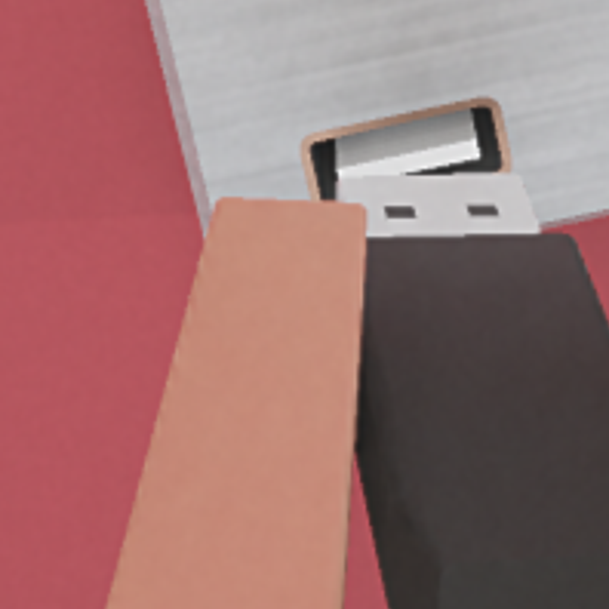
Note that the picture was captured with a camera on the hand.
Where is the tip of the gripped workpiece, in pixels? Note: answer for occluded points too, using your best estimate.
[427, 205]
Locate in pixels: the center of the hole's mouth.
[406, 156]
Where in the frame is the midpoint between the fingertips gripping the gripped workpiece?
[508, 396]
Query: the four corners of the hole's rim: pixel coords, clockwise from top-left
[307, 142], [490, 103], [504, 170], [322, 209]
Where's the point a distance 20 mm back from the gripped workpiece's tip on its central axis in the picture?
[472, 353]
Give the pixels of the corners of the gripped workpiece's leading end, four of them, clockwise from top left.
[337, 174], [520, 171], [515, 234], [334, 238]
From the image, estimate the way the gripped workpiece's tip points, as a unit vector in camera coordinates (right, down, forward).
[-0.19, -0.27, 0.94]
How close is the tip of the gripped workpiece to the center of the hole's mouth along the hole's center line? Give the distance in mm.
7.7 mm
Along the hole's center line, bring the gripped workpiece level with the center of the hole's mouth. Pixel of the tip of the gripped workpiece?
[421, 153]
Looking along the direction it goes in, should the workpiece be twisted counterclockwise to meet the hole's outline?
Yes.
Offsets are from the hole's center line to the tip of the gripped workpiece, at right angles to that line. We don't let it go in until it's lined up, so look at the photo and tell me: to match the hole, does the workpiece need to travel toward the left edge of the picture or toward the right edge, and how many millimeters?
Toward the left edge, 1.0 mm
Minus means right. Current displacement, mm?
-1.0 mm
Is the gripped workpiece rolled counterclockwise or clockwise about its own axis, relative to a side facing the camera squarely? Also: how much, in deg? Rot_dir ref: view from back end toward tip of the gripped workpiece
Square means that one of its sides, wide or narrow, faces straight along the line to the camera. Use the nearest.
19° clockwise
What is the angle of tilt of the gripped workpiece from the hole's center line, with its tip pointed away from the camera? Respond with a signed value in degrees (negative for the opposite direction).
0
